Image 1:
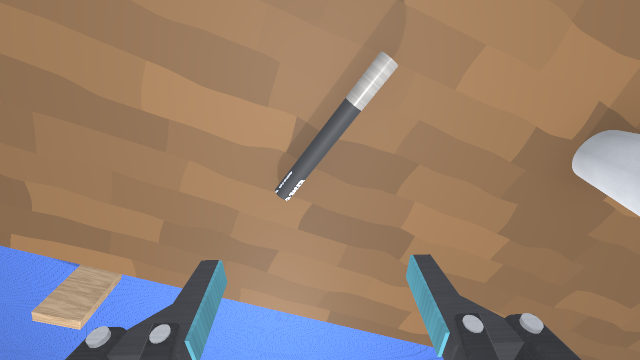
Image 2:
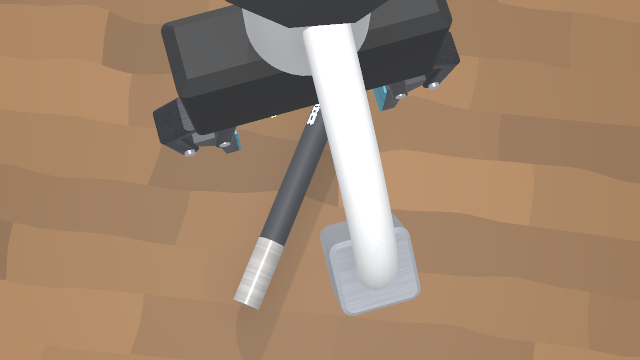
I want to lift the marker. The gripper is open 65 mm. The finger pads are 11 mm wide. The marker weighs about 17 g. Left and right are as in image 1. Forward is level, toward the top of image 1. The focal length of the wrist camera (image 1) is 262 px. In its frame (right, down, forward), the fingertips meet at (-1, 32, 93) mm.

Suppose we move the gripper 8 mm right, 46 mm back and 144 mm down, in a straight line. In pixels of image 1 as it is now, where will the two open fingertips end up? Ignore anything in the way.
(288, 187) and (358, 185)

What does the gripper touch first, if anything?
The marker
